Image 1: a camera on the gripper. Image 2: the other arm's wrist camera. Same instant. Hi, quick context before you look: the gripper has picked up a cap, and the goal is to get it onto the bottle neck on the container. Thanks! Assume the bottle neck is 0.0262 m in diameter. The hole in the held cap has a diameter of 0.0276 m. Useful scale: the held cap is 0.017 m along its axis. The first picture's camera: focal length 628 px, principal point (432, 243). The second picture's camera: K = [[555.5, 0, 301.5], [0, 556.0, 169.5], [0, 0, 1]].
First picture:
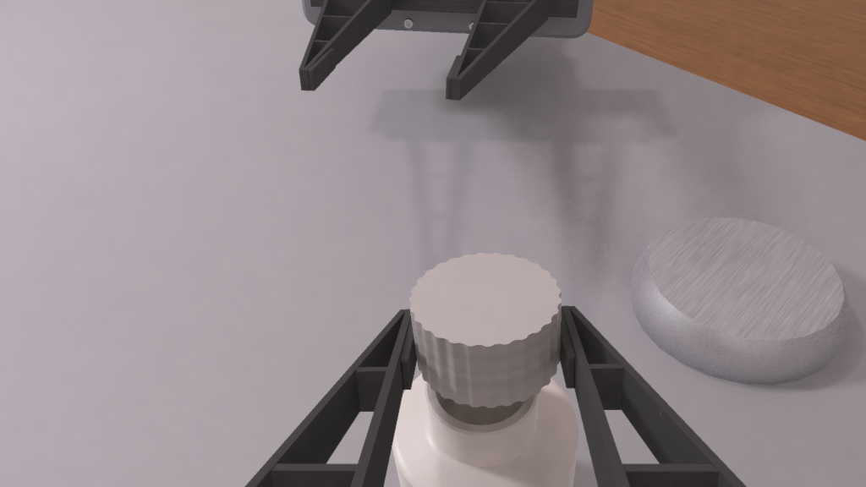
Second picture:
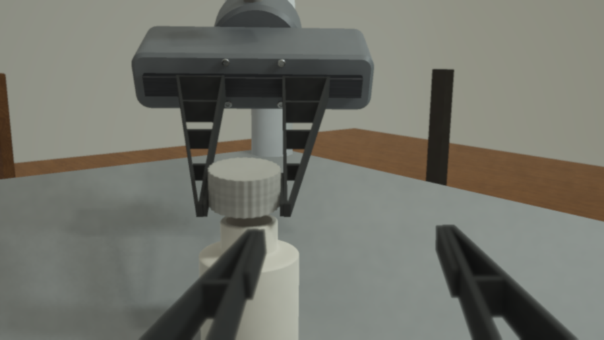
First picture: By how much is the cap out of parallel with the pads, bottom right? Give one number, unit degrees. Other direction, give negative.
1
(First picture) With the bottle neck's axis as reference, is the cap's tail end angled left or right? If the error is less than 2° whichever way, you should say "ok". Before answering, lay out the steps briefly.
Bottom at (487, 353)
10 mm back along its center line: (485, 319)
If it were straight, that would be at (486, 323)
The difference has a component of 0.5 px left
At about 4.64 px/mm, that's 0.5 / 4.64 = 0.1 mm
Its tail end leans asin(0.1 / 10) = 1° that way, so its bottom points right
So: ok
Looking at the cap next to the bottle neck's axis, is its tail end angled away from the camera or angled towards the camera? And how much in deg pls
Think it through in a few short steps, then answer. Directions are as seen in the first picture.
Bottom at (487, 353)
10 mm back along its center line: (485, 319)
If it were straight, that would be at (486, 323)
The difference has a component of 4.4 px away from the camera
At about 3.44 px/mm, that's 4.4 / 3.44 = 1.3 mm
Its tail end leans asin(1.3 / 10) = 7° that way, so its bottom points towards the camera
So: 7° away
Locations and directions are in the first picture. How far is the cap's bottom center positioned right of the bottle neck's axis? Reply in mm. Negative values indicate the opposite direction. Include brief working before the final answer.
Bottom at (487, 353), bottle neck at (481, 384)
Gap along the axis ≈ 8.2 mm
Pushed straight on, it lands at (488, 376)
Its miss has a component of 7.9 px right
Scale that way ≈ 4.31 px/mm
Offset = 7.9 / 4.31 = 1.8 mm
So: 1.8
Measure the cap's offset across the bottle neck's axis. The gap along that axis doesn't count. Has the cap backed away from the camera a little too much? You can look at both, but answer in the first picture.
Yes
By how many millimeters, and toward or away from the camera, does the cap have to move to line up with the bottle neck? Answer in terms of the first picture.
2.3 mm toward the camera.
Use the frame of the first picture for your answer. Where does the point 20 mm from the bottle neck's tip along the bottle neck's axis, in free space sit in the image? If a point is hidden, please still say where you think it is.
(478, 326)
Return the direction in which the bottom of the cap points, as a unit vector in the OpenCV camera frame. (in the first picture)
[0.09, 0.84, 0.54]
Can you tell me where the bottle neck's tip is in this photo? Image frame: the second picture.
(249, 219)
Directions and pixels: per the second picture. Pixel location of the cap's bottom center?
(244, 203)
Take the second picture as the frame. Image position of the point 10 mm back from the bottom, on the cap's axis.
(244, 183)
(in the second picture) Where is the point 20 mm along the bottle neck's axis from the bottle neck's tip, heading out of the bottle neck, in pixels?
(248, 177)
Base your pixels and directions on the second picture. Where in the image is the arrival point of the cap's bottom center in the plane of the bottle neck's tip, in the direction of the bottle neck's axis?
(244, 221)
